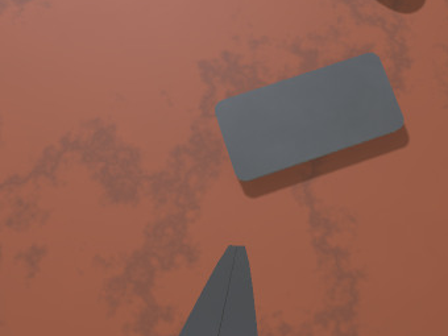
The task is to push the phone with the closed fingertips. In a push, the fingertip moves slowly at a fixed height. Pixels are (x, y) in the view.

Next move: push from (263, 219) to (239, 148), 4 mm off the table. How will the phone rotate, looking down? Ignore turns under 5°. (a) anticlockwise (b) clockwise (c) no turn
b
